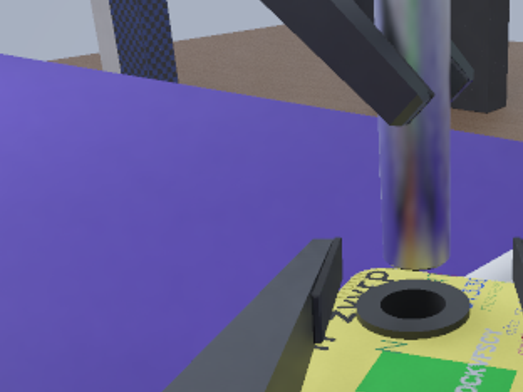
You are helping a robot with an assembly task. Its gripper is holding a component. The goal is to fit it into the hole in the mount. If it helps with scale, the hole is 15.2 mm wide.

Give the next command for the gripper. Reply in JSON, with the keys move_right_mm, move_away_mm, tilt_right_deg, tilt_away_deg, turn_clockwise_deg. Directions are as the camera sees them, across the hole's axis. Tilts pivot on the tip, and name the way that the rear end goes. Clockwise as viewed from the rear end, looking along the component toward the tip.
{"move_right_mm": -1.0, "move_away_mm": 0.5, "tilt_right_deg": 0, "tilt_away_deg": 0, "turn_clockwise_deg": 0}

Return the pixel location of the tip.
(416, 258)

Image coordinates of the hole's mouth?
(413, 303)

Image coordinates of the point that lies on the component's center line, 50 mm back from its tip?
(412, 27)

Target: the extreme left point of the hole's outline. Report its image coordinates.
(380, 304)

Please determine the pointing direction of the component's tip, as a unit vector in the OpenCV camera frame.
[0.01, 0.91, 0.41]

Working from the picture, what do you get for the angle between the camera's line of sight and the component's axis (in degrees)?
66°

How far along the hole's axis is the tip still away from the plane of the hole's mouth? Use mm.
11.7 mm

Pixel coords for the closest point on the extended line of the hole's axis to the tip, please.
(412, 257)

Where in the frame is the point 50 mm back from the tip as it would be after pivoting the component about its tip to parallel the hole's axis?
(412, 27)

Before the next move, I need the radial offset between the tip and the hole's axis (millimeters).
1.1 mm
